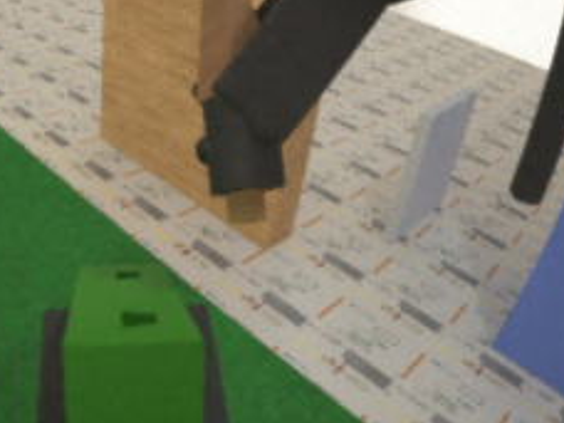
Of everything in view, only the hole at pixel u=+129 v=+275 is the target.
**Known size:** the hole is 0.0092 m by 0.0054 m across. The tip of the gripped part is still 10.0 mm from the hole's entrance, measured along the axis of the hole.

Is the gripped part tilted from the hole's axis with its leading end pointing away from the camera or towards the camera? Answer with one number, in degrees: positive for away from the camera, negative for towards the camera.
-9

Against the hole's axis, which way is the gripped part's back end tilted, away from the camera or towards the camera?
away

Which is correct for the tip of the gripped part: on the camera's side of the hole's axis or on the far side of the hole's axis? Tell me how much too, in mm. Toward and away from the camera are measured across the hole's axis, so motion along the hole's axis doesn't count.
Can't tell exactly from this view: probably between 3.0 mm to the far side and 13.0 mm to the far side. A closer look or another angle would help.

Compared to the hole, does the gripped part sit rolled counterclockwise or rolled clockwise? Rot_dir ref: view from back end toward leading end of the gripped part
counterclockwise

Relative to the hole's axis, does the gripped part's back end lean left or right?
left

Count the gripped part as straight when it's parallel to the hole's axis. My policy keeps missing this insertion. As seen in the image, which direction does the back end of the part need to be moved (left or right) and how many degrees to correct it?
Right, 3 degrees
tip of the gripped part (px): (249, 222)
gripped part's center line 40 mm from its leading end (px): (231, 45)
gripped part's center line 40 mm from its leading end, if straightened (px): (242, 37)
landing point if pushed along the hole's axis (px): (249, 268)
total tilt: 10°
